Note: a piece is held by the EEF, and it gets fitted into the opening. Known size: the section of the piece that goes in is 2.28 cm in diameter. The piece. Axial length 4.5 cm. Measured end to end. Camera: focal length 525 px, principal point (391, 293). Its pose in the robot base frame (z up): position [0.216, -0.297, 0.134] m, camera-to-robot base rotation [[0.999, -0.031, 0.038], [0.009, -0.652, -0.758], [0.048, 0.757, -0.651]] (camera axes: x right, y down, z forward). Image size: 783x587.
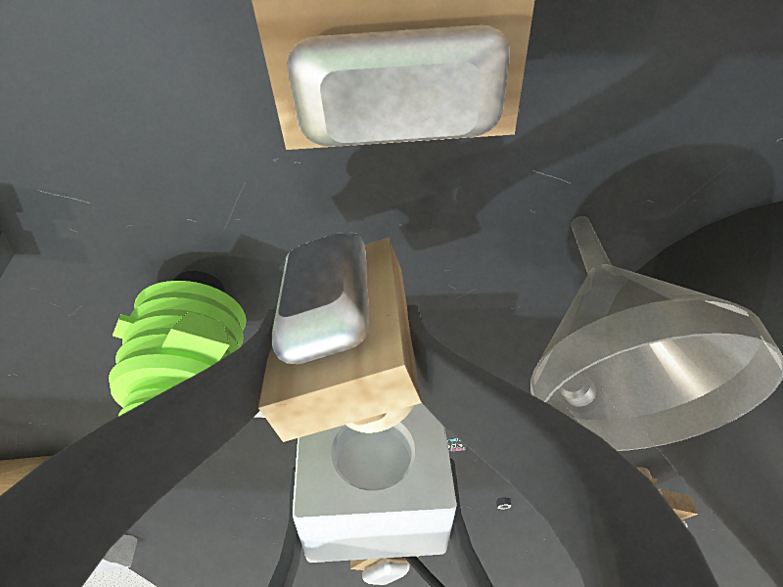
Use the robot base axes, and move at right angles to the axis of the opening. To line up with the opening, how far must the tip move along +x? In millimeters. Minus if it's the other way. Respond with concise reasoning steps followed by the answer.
Move right ≈ -2.2 mm, along [1.00, 0.00, 0.00]
Move farther from the camera ≈ 0.0 mm, along [0.00, -0.07, -1.00]
x: -2.2 × 1.0 + 0.0 × 0.0 = -2.2 mm
Answer: -2.2
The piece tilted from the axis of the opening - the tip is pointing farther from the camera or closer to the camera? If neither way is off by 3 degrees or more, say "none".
Closer
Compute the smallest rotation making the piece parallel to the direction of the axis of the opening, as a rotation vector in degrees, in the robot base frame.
[9, -1, -19]
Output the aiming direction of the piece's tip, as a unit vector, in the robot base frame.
[0.32, -0.92, 0.22]
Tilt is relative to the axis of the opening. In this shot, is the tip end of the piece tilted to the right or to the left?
It's tilted to the right.
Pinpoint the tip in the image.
(379, 399)
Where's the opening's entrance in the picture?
(373, 450)
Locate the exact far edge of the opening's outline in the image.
(372, 416)
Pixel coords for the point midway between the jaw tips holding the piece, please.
(344, 331)
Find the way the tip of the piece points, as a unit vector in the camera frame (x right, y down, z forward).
[0.32, 0.76, 0.56]
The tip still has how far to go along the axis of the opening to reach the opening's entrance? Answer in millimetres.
27.8 mm
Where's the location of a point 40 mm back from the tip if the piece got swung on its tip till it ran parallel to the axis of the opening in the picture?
(377, 297)
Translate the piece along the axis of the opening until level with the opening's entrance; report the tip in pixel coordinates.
(380, 449)
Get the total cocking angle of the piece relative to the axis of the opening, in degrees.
21 degrees
